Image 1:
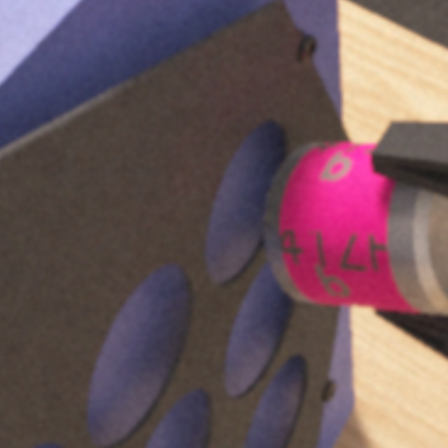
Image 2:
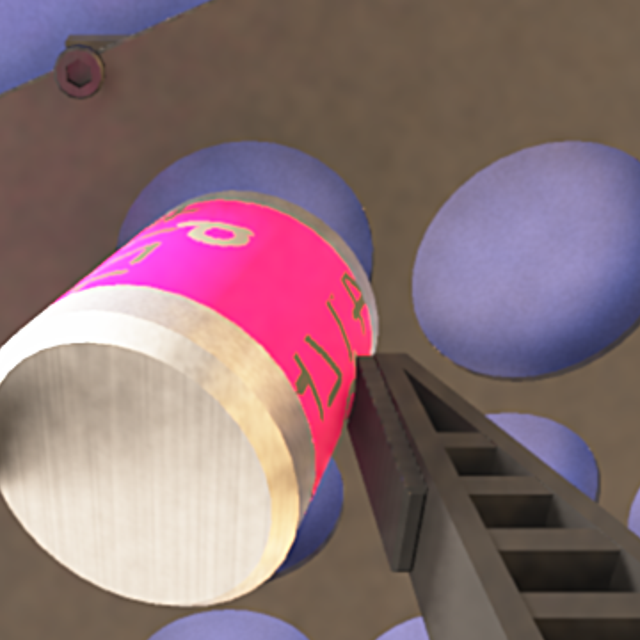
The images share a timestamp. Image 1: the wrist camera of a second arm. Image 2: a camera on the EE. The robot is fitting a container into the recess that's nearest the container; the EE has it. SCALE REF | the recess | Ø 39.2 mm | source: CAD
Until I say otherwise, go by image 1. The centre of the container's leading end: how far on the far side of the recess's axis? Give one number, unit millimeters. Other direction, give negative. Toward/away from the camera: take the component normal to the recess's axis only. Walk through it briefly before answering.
Image 1: leading end at [306, 221], recess at [250, 202]
Image 2: leading end at [251, 311], recess at [243, 270]
Let g be the gap along the axis, d the offset away from image 1's camera, and s the offset downward in image 1
s ≈ 0.0 mm
In image 1 it looks 13.2 mm out along the axis: 0.93 g + 0.37 d = 13.2
In image 2 it looks 0.1 mm across the axis (right is positive): 0.9 d + 0.43 s = 0.1
Solving: g = 14.1 mm, d = 0.1 mm
=> 0.1

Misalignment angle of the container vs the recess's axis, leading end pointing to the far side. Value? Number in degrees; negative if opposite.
19

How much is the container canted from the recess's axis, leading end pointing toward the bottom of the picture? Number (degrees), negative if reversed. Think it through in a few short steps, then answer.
Leading end at [306, 221]
30 mm back along its center line: [422, 227]
If it were straight, that would be at [431, 264]
The difference has a component of 31.8 px toward the top of the picture
At about 4.73 px/mm, that's 31.8 / 4.73 = 6.7 mm
Its rear end leans asin(6.7 / 30) = 13° that way, so its leading end points toward the bottom of the picture
=> 13
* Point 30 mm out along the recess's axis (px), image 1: [371, 244]
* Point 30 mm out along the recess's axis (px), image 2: [260, 370]
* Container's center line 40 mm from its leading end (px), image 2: [124, 476]
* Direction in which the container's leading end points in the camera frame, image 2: [0.39, -0.47, 0.79]
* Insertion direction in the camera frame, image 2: [0.00, -0.50, 0.86]
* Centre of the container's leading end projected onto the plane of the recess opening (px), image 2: [244, 270]
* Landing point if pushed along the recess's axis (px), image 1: [250, 202]

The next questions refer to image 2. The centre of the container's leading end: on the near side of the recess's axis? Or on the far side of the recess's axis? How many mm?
Near side, 0.1 mm
